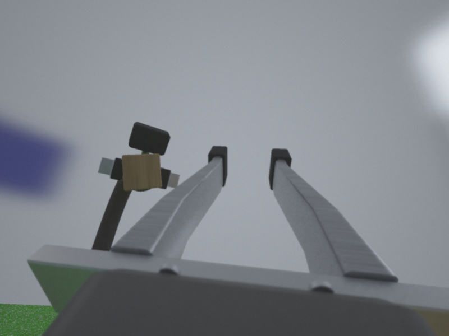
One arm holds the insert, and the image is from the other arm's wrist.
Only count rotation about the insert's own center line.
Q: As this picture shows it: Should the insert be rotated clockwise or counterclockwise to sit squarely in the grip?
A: Clockwise
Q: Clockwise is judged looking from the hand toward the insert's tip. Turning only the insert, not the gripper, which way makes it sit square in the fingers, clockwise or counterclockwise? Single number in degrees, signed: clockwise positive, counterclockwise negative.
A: -17
